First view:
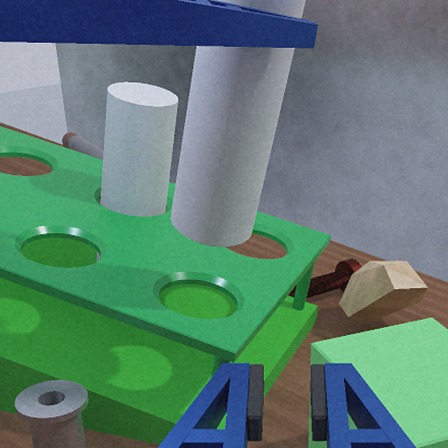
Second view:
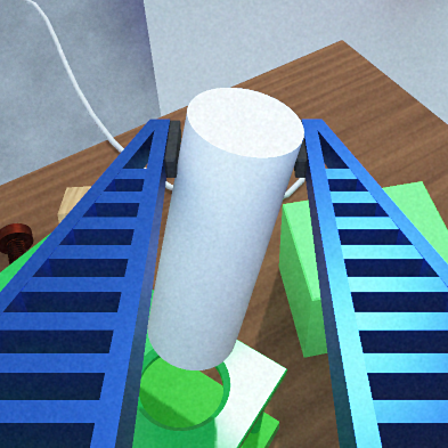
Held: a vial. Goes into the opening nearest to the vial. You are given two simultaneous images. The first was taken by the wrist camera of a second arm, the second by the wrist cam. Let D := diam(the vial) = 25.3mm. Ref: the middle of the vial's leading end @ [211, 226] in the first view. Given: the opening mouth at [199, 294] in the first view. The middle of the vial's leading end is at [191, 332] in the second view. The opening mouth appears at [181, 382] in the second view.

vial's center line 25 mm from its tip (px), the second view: [207, 273]
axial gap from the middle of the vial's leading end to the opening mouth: 25.5 mm
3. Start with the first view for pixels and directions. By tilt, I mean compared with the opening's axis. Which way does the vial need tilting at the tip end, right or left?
Right
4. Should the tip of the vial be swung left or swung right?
It should be swung right.
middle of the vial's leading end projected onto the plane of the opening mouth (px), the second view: [188, 382]
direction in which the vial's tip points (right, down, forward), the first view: [-0.23, 0.72, 0.65]
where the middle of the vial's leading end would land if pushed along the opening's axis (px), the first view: [200, 297]
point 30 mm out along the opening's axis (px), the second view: [185, 322]
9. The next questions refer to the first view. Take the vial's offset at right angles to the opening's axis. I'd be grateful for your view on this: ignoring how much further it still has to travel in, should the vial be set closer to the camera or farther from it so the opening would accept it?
farther
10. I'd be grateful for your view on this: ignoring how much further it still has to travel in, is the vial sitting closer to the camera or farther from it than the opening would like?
closer
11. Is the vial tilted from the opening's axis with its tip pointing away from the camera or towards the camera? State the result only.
away
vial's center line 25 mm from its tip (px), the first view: [225, 151]
